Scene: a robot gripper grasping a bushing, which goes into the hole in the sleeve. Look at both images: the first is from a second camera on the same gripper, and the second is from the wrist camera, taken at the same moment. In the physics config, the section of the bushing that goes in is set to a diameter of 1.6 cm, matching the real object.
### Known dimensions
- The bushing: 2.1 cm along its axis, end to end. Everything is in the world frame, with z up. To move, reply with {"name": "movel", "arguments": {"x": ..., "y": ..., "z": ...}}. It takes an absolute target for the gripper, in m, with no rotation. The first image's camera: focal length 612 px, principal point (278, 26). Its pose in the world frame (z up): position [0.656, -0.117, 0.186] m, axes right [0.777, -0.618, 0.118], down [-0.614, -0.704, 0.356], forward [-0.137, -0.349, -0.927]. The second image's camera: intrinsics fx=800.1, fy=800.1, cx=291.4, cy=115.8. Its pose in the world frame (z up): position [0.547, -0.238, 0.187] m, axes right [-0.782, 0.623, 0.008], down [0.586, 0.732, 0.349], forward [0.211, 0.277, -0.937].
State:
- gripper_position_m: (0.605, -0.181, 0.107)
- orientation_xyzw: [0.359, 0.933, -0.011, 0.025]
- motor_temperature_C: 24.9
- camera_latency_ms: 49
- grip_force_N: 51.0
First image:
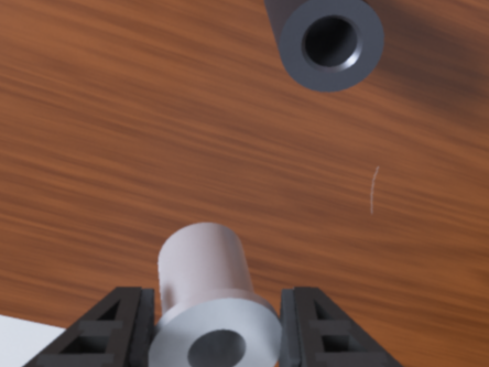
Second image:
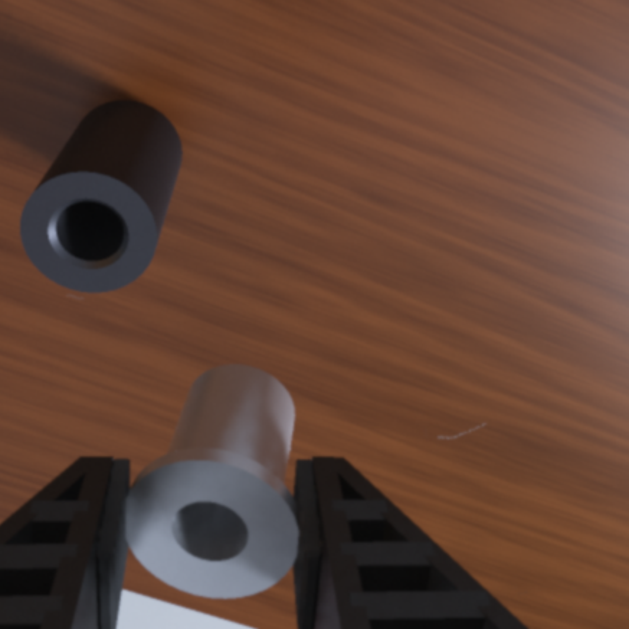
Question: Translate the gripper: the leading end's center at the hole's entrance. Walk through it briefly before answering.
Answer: Now at (0.605, -0.181, 0.107)
Move by (0.038, -0.016, -0.073)
x: 0.605 + 0.038 = 0.643
y: -0.181 - 0.016 = -0.197
z: 0.107 - 0.073 = 0.034
=> {"name": "movel", "arguments": {"x": 0.643, "y": -0.197, "z": 0.034}}
